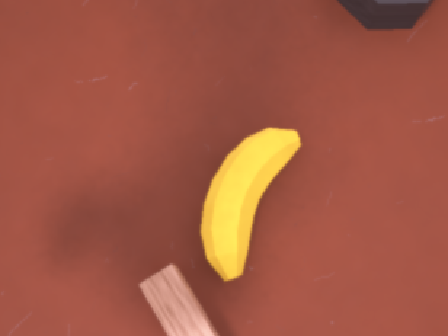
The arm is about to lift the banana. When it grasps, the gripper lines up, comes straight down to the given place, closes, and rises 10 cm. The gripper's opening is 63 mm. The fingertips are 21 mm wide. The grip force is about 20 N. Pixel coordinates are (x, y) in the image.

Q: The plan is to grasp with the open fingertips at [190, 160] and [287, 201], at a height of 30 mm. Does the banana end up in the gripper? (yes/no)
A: no
